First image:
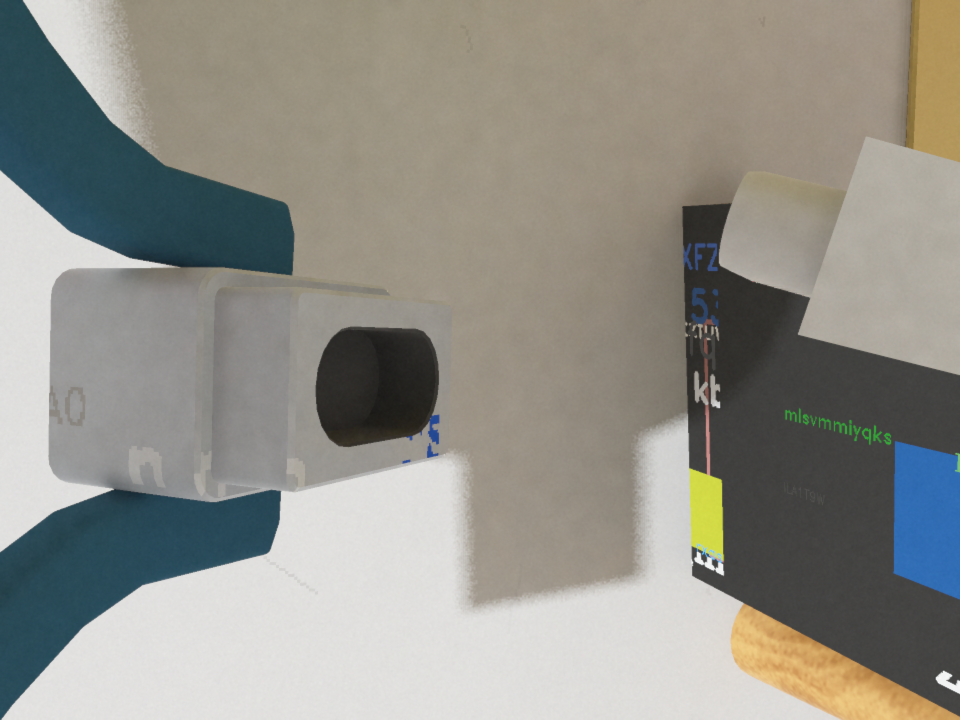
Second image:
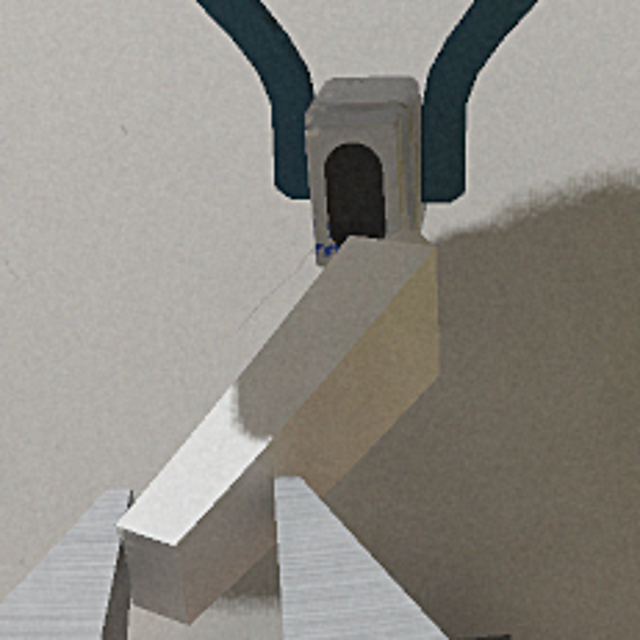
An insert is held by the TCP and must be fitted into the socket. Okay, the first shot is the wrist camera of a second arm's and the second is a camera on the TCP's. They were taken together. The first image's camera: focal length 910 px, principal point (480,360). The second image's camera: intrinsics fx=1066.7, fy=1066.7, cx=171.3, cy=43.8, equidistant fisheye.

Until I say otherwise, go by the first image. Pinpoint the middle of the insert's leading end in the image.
(746,227)

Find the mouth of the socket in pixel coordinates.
(384,384)

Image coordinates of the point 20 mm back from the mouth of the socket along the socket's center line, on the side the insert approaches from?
(607,397)

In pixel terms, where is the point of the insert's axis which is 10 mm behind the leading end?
(890,265)

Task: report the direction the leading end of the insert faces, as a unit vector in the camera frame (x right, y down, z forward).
[-0.87, -0.31, 0.38]

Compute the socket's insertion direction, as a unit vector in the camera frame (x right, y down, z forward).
[-0.90, -0.04, 0.43]

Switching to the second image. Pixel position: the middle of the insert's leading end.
(413,283)

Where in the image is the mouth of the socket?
(355,199)

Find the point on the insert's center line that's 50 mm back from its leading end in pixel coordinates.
(226,498)

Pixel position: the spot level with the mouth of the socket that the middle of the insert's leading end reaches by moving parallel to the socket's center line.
(432,201)

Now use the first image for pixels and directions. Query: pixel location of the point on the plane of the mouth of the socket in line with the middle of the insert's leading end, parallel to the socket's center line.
(391,235)

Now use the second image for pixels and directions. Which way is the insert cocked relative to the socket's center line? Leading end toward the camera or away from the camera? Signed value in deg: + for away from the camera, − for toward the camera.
-6

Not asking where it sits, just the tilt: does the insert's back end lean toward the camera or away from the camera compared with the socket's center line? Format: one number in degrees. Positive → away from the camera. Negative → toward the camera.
6

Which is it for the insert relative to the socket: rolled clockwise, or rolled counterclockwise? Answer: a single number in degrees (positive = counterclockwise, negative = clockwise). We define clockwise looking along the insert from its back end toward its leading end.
0

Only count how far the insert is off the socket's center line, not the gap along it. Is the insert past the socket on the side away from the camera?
No

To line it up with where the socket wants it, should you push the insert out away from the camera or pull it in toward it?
Push out

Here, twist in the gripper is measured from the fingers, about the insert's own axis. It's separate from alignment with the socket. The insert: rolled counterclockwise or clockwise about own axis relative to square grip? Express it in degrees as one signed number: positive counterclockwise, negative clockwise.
1
